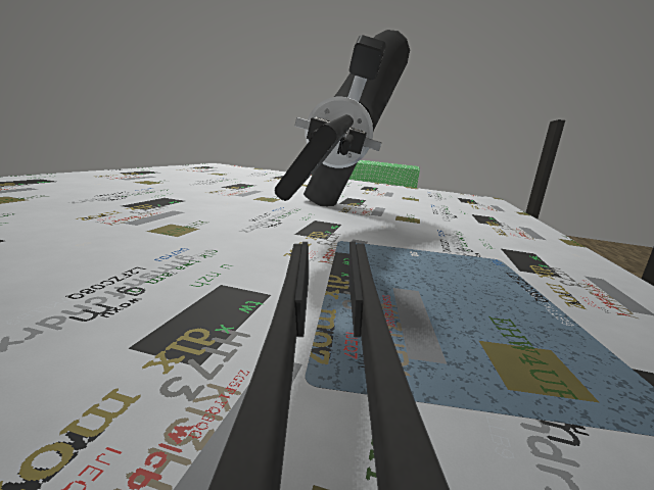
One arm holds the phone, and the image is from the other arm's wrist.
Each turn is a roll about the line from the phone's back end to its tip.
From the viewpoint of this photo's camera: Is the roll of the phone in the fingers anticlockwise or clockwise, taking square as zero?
Clockwise
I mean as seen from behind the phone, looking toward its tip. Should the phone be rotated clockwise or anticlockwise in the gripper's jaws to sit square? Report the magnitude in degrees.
23° clockwise
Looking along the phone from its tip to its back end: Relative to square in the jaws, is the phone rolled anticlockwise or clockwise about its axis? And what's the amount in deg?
23° clockwise
